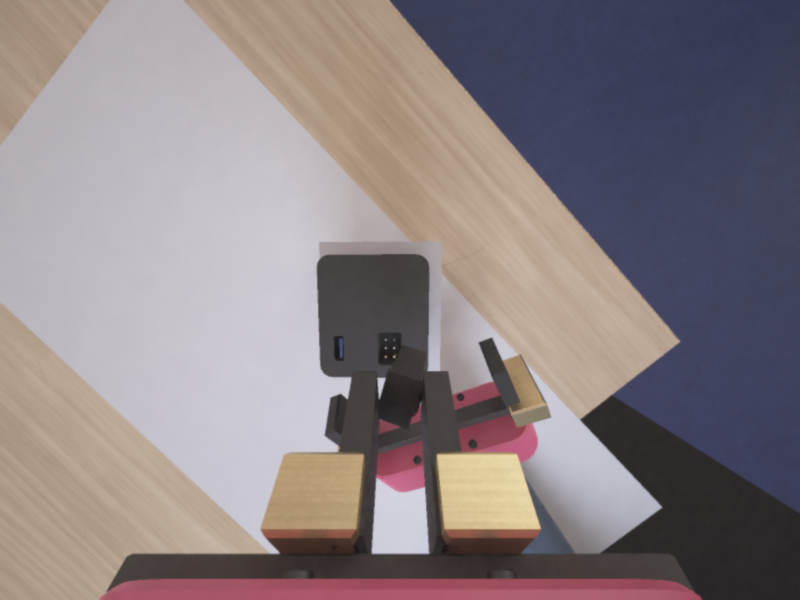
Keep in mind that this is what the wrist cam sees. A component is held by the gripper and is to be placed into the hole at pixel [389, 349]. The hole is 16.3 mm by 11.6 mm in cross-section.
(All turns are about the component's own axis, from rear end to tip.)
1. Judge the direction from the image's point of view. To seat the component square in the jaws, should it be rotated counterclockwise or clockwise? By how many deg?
counterclockwise, 15.8°

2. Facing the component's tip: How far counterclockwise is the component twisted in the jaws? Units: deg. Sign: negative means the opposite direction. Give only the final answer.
15.8

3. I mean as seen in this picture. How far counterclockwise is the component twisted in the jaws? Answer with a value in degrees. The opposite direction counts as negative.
-15.8
